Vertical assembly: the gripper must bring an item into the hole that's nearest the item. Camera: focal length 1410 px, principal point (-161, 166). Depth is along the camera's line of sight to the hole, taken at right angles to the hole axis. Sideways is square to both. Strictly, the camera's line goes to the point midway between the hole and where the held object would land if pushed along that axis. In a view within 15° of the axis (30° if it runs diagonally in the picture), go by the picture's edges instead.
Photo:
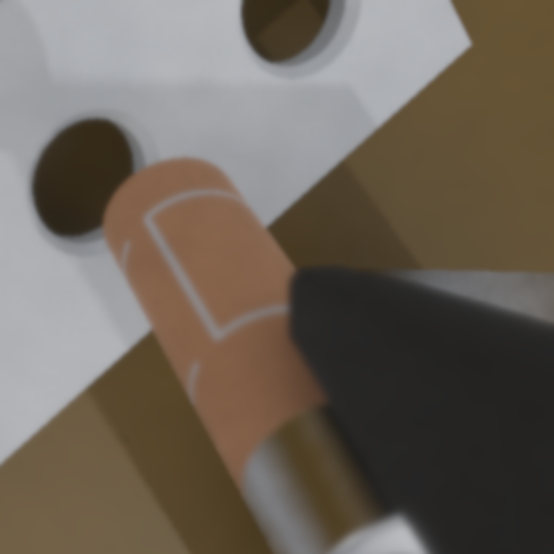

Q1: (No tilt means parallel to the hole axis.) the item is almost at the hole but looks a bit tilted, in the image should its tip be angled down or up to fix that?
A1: its tip should be angled down.
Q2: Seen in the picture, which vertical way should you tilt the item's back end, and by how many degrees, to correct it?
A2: Up, 21°
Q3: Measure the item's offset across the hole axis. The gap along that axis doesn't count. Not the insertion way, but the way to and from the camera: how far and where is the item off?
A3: 0.8 mm too far from the camera
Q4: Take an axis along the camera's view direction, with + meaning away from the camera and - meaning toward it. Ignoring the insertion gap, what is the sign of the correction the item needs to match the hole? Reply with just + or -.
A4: -
